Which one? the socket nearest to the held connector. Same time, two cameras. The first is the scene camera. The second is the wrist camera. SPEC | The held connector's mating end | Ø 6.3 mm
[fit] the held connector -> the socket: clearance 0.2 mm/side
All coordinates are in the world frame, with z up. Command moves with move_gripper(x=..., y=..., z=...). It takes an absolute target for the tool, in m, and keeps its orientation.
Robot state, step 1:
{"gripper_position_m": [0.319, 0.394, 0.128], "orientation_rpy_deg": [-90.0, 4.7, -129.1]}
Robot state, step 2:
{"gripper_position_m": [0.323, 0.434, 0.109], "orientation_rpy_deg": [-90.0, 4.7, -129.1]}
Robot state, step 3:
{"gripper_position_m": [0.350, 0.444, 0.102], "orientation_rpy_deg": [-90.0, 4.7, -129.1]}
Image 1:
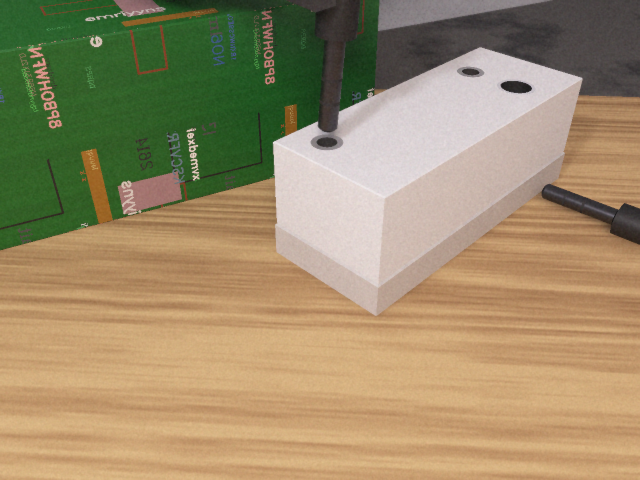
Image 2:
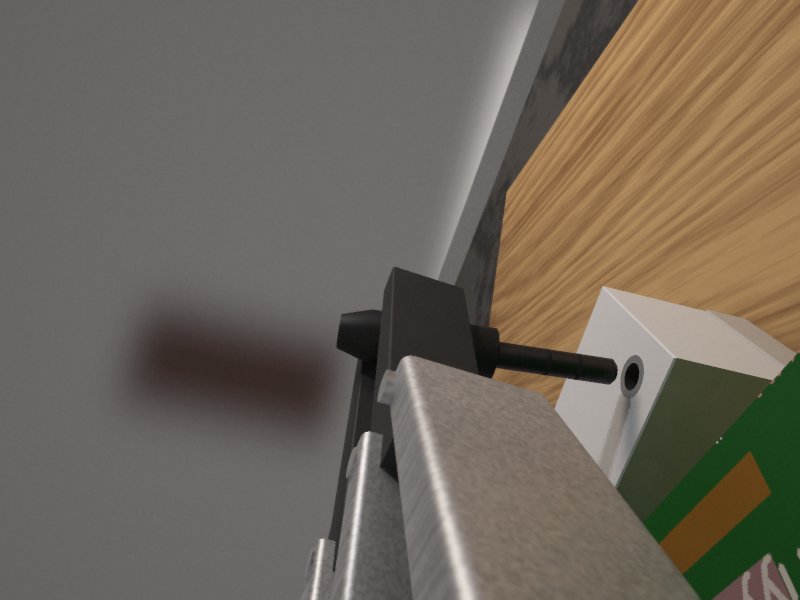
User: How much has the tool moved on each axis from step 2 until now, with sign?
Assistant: [0.027, 0.010, -0.007]
